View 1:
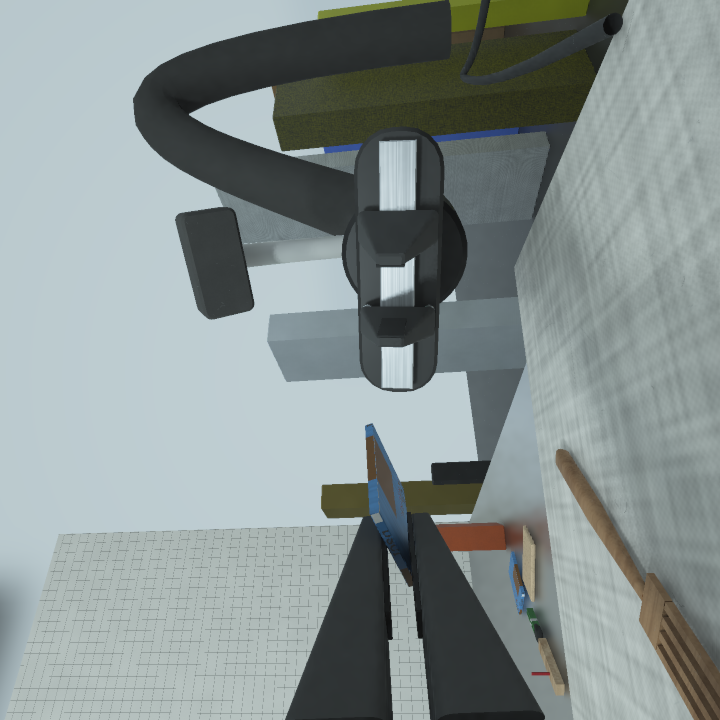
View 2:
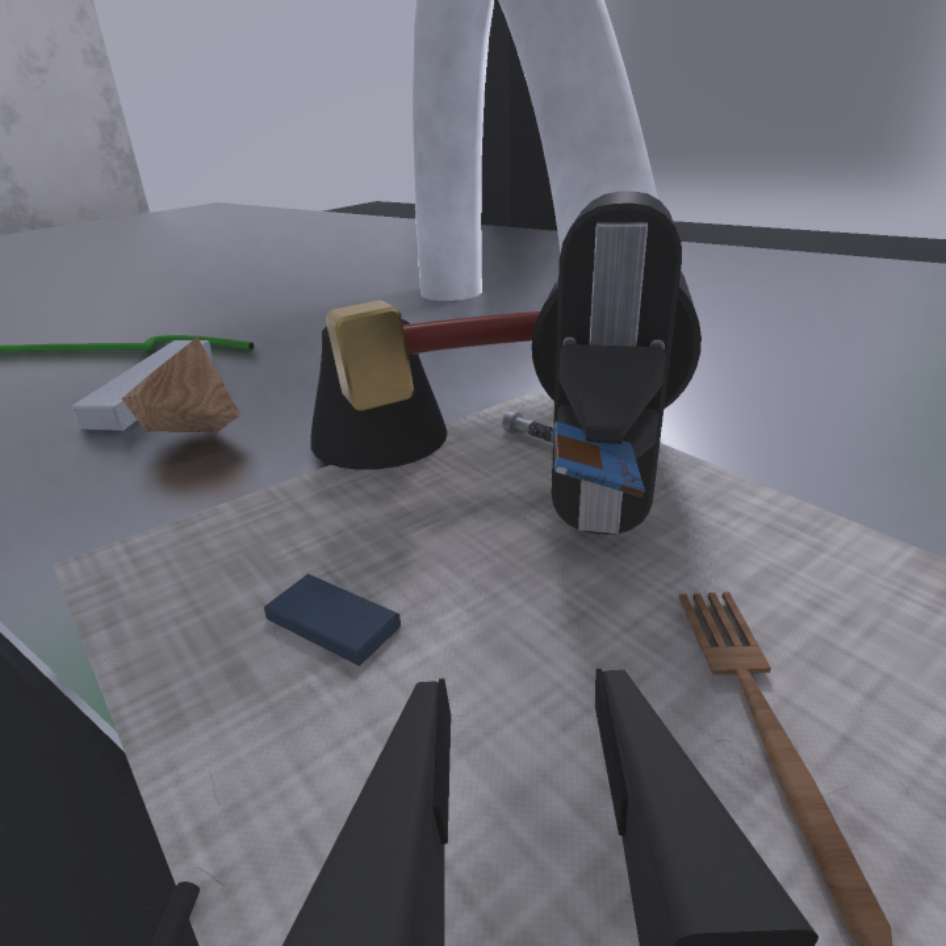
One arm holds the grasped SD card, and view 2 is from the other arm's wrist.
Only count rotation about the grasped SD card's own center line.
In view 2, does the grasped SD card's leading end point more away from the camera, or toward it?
Toward
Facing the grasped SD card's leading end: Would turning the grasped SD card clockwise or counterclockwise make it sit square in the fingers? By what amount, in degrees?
17° counterclockwise
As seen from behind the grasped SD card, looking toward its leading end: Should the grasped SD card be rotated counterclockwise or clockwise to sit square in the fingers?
Clockwise
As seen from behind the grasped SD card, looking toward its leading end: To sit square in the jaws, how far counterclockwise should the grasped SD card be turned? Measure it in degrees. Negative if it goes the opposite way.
-17
